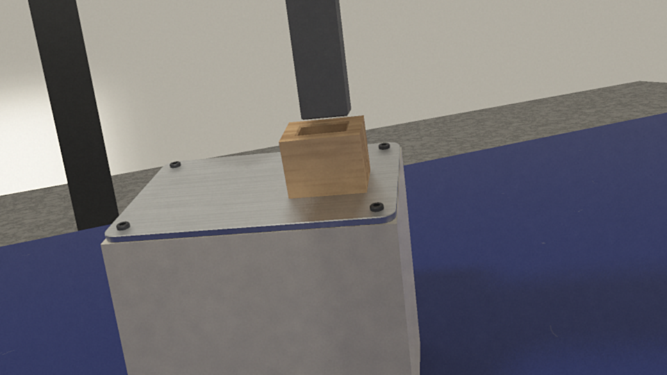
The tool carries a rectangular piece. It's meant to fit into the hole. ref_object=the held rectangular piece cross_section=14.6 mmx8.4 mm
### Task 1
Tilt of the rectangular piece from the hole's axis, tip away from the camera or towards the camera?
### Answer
Towards
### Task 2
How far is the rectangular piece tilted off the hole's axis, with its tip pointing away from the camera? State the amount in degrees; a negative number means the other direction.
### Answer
-6
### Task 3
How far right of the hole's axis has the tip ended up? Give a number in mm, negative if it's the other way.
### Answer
1.9
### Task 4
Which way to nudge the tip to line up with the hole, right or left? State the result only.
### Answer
Left
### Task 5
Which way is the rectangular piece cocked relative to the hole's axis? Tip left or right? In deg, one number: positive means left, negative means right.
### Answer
1
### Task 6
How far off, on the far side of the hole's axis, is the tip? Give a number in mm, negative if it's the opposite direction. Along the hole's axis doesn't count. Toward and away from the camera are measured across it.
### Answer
-0.2
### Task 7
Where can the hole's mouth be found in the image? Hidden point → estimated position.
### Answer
[322, 128]
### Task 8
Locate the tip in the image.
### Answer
[326, 115]
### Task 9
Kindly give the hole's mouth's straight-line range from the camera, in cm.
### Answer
21.4 cm
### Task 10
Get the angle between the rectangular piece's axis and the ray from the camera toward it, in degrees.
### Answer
79°
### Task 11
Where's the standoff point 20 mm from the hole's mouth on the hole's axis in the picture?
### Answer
[313, 65]
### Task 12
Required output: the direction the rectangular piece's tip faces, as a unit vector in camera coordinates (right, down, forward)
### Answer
[0.12, 0.95, 0.30]
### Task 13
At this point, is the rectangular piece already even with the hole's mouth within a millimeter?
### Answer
No
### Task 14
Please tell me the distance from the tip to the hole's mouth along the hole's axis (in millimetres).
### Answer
3.9 mm
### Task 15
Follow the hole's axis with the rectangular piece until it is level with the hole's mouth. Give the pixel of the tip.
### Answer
[328, 127]
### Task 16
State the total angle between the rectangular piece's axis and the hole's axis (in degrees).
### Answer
6°
